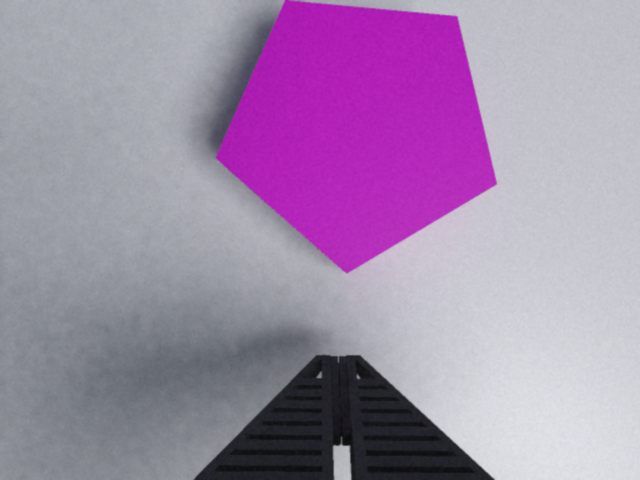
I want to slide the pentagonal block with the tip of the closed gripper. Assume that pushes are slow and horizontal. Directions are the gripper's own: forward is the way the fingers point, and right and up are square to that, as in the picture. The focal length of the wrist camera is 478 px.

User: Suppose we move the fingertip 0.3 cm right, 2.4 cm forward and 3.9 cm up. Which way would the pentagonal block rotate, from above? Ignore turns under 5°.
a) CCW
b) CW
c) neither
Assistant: c

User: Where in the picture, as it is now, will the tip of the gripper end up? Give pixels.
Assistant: (350, 208)

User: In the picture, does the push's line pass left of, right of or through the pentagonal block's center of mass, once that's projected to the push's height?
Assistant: Through it

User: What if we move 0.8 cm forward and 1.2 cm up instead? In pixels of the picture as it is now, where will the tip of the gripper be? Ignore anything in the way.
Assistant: (338, 312)

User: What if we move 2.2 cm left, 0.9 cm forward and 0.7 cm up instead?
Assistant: (265, 322)

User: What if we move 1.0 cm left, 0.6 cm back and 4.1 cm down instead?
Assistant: (303, 464)

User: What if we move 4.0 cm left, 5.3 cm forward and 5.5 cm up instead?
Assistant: (219, 125)
